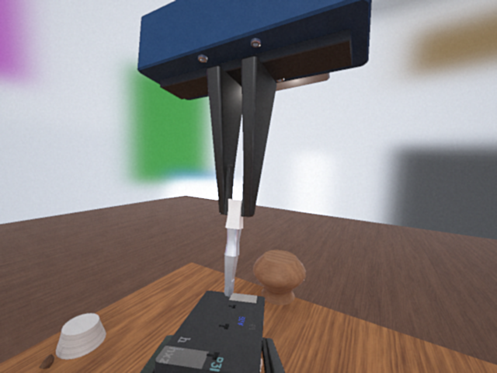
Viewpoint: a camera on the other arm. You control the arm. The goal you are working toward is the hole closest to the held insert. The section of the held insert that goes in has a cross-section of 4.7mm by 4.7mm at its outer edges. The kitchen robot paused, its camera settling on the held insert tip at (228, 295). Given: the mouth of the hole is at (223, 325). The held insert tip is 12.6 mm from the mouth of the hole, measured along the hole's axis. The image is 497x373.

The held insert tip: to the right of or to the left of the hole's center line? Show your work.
Tip at (228, 295), hole at (223, 325)
Gap along the axis ≈ 12.6 mm
Pushed straight in, it lands at (226, 318)
Its miss has a component of 2.1 px to the right
Scale that way ≈ 1.79 px/mm
Offset = 2.1 / 1.79 = 1.2 mm
Answer: right
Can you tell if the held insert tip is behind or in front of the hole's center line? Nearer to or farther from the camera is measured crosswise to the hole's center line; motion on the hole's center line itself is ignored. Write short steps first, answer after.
Tip at (228, 295), hole at (223, 325)
Gap along the axis ≈ 12.6 mm
Pushed straight in, it lands at (226, 318)
Its miss has a component of 7.7 px away from the viewer
Scale that way ≈ 0.97 px/mm
Offset = 7.7 / 0.97 = 7.9 mm
Answer: behind
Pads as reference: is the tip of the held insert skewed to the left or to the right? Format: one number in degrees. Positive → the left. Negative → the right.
1
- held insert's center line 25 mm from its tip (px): (232, 251)
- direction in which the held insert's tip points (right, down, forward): [-0.09, 0.99, -0.10]
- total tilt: 2°
